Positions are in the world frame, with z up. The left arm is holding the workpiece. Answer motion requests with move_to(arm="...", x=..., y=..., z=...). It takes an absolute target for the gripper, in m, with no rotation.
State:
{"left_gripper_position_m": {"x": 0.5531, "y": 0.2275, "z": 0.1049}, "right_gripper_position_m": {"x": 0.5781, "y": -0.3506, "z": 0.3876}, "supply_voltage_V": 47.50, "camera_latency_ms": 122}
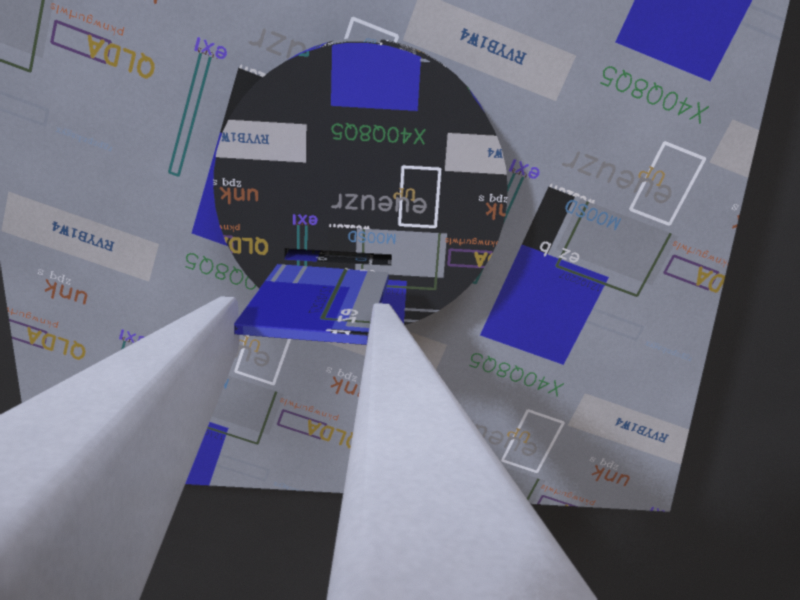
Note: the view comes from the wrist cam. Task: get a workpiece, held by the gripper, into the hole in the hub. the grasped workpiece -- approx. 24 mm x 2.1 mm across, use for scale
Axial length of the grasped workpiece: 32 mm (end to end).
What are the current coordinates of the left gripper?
{"x": 0.5531, "y": 0.2275, "z": 0.1049}
